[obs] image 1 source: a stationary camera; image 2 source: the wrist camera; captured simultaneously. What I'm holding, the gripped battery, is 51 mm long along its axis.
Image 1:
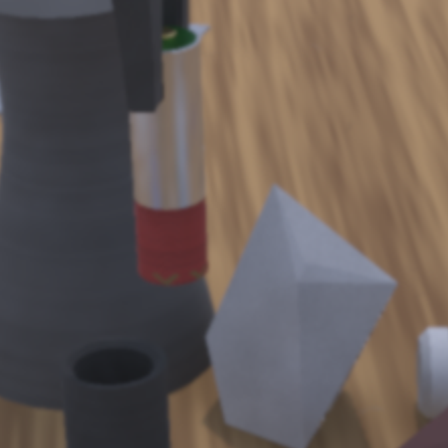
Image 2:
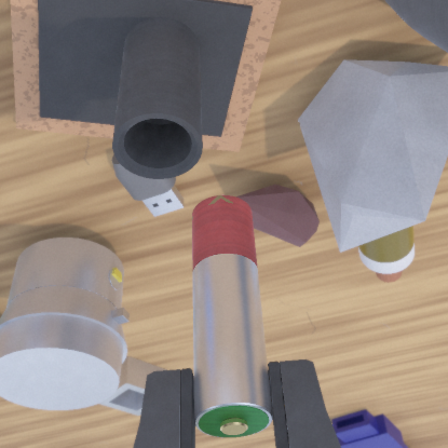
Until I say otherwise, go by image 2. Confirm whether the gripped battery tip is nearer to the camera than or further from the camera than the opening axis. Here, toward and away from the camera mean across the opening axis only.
Further
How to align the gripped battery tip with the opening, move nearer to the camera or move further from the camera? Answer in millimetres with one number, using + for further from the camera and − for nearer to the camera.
-8.6
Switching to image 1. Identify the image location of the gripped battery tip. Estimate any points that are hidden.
(173, 270)
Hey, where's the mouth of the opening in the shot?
(113, 361)
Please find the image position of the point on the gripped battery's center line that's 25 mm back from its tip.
(168, 158)
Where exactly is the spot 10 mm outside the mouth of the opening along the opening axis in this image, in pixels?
(110, 318)
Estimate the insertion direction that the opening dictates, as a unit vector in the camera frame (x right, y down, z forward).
[0.07, 0.85, 0.52]
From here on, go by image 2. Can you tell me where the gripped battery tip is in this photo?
(222, 214)
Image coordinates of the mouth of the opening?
(157, 147)
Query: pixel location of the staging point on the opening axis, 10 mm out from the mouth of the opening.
(156, 177)
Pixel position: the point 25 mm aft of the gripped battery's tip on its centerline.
(227, 304)
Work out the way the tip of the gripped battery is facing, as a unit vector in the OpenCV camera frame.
[-0.05, -0.69, 0.72]
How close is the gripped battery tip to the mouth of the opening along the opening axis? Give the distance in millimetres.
14.1 mm
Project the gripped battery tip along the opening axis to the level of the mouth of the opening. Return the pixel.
(219, 172)
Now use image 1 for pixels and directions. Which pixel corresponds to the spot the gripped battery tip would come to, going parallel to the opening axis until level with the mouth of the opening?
(176, 331)
